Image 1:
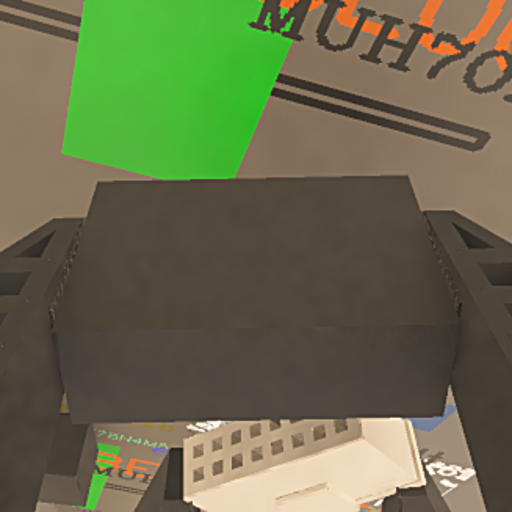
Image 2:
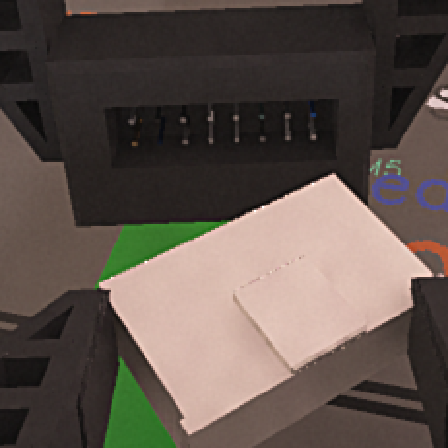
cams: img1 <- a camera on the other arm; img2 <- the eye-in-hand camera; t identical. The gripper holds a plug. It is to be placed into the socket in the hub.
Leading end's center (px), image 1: (266, 438)
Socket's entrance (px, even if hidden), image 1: (264, 350)
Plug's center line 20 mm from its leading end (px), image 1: (320, 474)
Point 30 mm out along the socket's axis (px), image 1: (265, 467)
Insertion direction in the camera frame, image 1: [-0.02, -0.86, -0.51]
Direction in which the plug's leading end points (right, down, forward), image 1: [-0.54, -0.61, -0.58]
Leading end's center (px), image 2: (222, 250)
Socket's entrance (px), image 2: (223, 134)
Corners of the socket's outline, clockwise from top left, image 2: (103, 107), (339, 99), (337, 159), (112, 168)
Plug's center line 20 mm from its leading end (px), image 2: (307, 356)
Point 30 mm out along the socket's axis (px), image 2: (220, 254)
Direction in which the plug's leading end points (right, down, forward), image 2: [-0.55, -0.59, 0.59]
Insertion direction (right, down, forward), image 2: [-0.02, -0.55, 0.84]
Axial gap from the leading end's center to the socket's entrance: 25.8 mm
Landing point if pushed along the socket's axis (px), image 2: (224, 148)
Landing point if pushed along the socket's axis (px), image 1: (264, 336)
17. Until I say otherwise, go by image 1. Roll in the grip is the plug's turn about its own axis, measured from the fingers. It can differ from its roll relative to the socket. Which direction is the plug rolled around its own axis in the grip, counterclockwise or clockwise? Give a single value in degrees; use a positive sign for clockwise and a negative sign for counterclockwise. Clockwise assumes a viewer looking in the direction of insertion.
3.6
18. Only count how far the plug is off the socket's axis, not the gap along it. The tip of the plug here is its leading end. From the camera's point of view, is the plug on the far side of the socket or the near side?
The far side
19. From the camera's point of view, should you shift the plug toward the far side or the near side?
The near side
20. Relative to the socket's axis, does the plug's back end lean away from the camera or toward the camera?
Away
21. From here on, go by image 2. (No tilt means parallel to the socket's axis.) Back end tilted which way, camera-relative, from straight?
Away from the camera.
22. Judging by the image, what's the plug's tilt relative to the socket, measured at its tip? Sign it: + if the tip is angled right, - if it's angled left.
-32.6°
